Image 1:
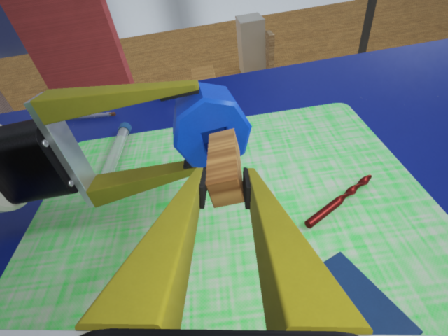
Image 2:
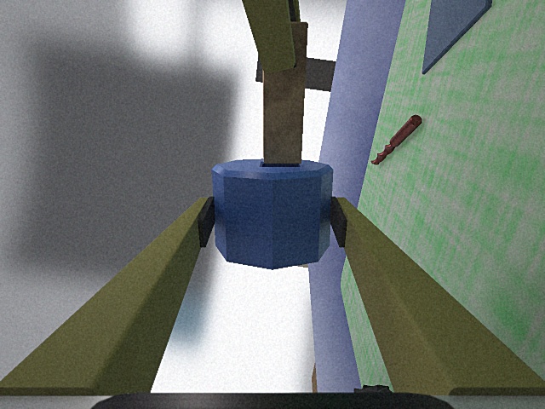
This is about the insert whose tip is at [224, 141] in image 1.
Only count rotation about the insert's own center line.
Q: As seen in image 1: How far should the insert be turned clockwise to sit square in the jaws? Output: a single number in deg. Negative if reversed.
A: 14.8

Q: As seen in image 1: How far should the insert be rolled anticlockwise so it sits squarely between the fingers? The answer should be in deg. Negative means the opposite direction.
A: -14.8

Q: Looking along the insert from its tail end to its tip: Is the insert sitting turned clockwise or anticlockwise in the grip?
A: anticlockwise

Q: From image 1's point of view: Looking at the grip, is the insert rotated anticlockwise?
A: yes
